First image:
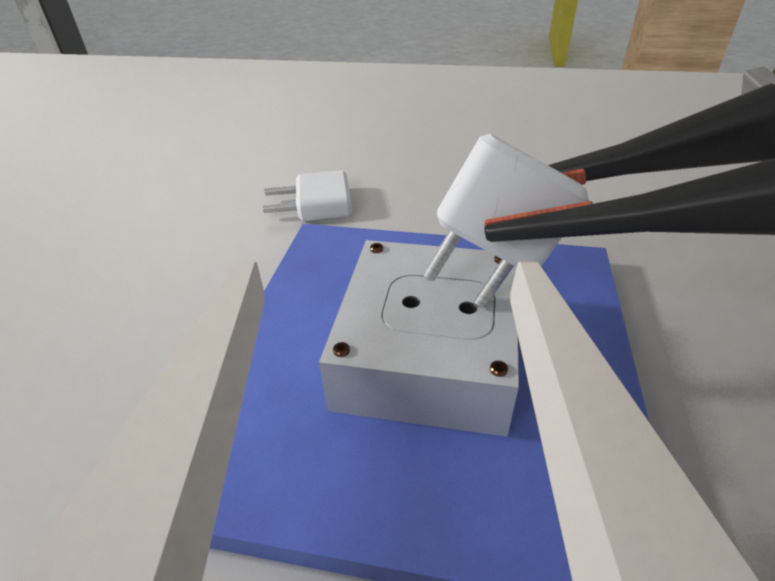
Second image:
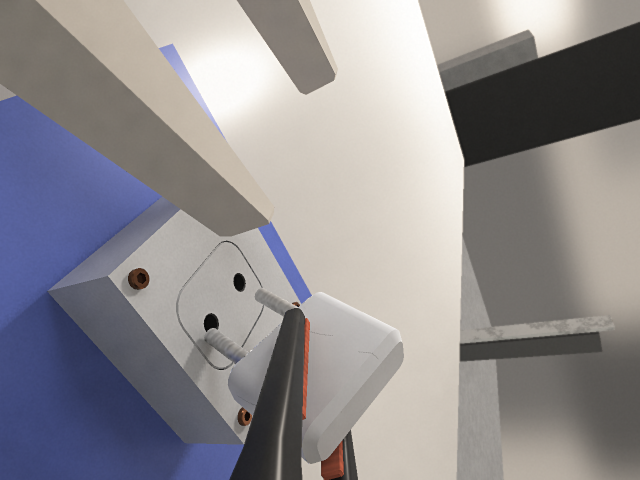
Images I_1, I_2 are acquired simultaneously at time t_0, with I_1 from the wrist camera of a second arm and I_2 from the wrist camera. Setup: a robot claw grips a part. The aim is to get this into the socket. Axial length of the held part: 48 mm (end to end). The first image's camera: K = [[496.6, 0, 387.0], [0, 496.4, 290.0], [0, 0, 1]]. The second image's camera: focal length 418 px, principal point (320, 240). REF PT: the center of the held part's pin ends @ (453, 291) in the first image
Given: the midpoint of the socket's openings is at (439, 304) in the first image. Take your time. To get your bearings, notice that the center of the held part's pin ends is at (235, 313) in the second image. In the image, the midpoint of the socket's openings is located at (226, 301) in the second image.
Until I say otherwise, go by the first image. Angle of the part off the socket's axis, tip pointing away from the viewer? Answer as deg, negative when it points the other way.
-16
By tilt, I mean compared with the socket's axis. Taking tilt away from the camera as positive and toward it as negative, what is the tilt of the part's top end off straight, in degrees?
+16°
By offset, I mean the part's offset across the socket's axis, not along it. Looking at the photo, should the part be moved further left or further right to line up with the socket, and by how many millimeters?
Further left, 4.5 mm
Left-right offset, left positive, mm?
-4.5 mm
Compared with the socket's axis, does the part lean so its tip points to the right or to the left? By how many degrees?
27° left
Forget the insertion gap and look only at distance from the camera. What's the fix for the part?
Move it toward the camera.
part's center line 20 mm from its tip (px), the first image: (486, 241)
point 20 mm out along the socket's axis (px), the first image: (441, 256)
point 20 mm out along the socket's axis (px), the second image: (280, 292)
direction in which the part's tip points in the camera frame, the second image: [-0.74, -0.29, 0.61]
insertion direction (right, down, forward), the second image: [-0.87, 0.20, 0.45]
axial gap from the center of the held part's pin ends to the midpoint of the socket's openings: 5.1 mm
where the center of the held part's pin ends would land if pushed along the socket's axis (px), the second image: (222, 315)
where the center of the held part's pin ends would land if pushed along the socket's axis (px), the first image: (452, 303)
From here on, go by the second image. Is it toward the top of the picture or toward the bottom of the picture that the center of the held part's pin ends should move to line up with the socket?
up
